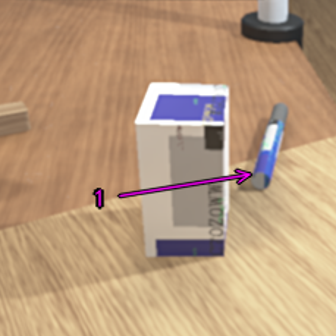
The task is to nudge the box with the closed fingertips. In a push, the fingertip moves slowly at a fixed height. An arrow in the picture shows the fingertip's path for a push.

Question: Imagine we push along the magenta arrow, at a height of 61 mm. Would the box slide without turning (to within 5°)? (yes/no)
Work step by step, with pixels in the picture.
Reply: The push goes from (119, 195) to (249, 174).
In the picture, it goes mostly right.
The center of mass is at (187, 169). Projected to the push's height, it's at (187, 155).
The push's line passes below the center of mass.
Pushing right, below the center of mass, turns it counterclockwise.
Answer: no
